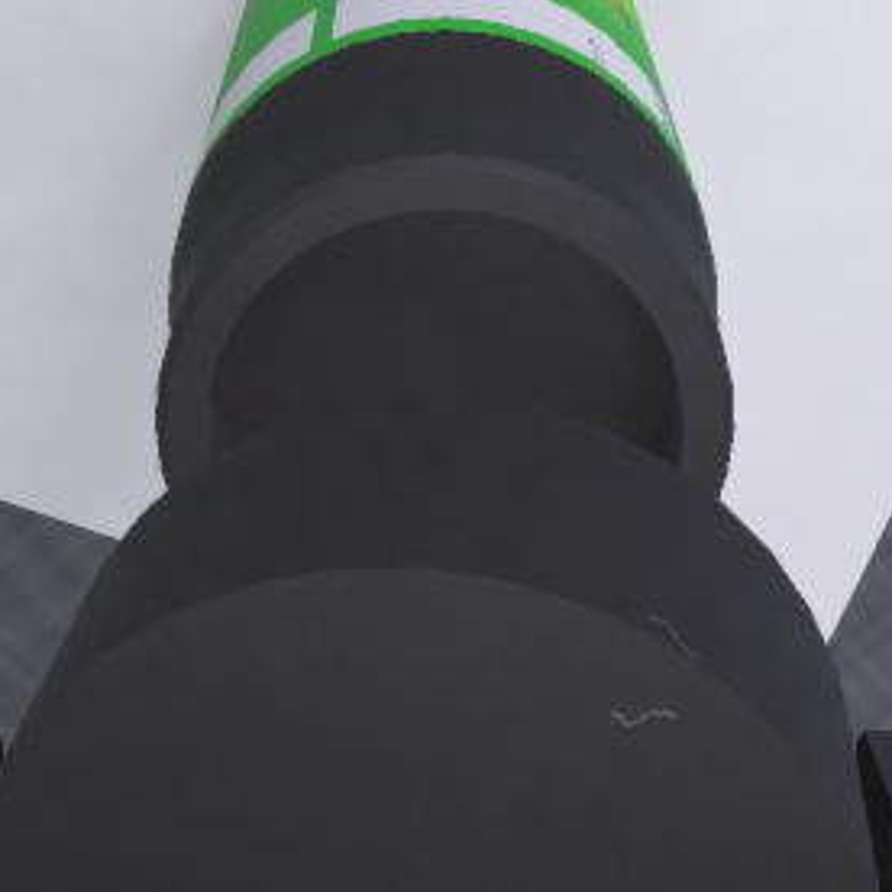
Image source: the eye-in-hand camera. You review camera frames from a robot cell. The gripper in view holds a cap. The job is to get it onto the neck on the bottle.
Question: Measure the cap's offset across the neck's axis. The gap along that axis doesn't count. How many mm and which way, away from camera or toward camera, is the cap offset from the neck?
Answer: 6 mm away from the camera.
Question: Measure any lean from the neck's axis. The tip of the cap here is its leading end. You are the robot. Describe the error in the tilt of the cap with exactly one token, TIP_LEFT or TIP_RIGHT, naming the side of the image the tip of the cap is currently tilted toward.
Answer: TIP_RIGHT
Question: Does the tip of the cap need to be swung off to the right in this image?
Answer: No.
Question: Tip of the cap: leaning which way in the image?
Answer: Right
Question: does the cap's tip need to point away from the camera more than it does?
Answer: no
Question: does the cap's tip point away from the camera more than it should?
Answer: yes
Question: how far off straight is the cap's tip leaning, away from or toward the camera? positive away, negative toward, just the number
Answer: +3°
